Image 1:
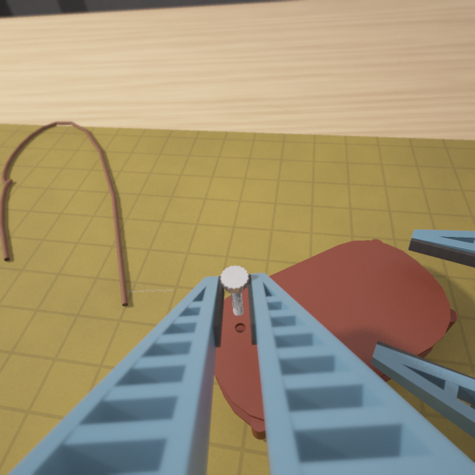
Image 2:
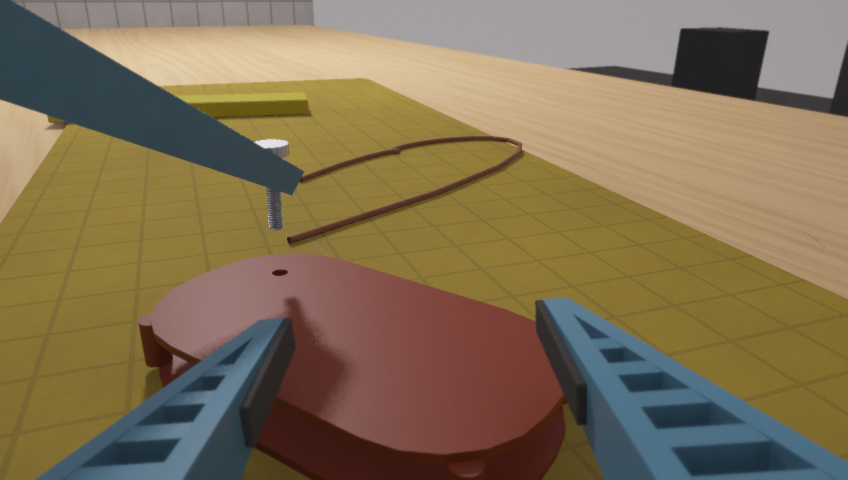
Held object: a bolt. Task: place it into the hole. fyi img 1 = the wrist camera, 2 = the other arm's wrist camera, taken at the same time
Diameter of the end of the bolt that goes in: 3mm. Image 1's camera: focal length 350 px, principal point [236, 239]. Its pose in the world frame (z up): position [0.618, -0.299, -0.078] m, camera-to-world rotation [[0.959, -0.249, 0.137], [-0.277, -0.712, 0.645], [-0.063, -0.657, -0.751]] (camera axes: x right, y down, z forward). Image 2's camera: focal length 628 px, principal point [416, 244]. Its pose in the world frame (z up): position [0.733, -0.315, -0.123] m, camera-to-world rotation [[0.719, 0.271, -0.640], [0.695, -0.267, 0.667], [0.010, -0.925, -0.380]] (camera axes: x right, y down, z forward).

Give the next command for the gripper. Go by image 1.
It's lined up and straight, so push it straight in.
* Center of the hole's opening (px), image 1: [240, 327]
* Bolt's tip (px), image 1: [238, 311]
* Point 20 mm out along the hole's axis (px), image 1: [236, 293]
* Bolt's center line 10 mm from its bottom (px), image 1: [236, 293]
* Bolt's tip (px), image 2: [276, 228]
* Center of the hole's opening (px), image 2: [280, 272]
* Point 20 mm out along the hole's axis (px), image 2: [272, 182]
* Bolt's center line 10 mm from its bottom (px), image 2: [272, 181]
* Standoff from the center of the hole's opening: 10.1 mm
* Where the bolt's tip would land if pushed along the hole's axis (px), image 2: [279, 272]
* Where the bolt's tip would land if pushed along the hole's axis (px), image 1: [240, 327]
